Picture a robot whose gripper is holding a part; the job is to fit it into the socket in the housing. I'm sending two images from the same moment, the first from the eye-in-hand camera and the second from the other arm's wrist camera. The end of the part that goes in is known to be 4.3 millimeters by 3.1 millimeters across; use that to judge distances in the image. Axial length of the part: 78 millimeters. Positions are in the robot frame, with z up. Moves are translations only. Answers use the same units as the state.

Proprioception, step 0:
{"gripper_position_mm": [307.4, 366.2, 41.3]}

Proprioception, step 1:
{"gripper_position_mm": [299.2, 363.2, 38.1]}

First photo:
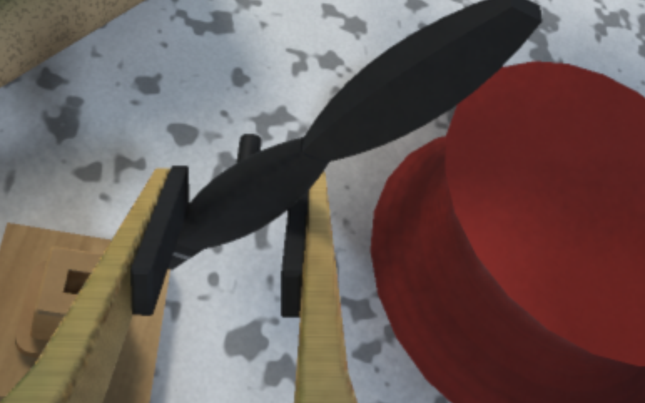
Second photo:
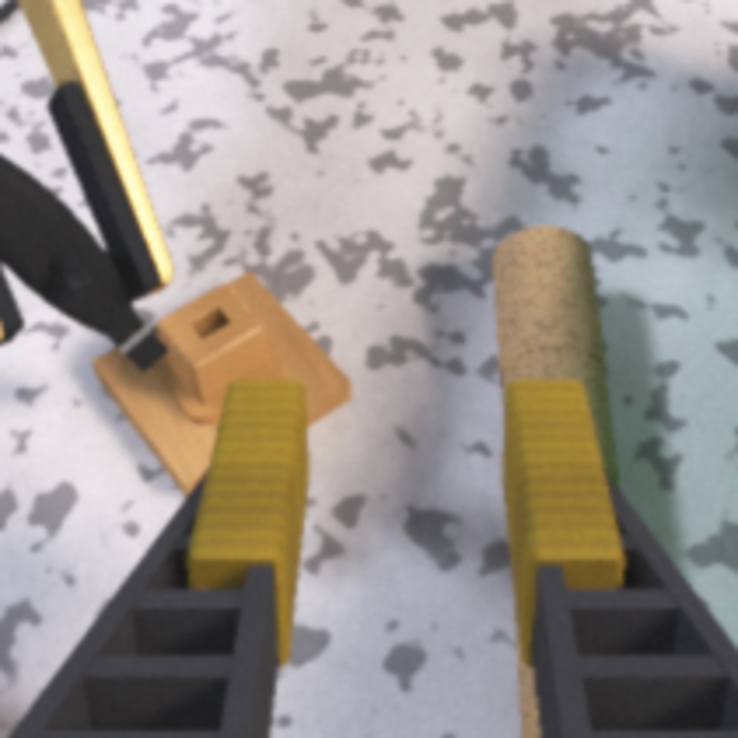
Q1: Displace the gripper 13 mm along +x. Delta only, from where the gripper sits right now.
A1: [13.0, 0.0, 0.0]

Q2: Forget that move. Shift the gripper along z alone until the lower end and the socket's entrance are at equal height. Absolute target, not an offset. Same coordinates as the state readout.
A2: [299.2, 363.2, 33.1]
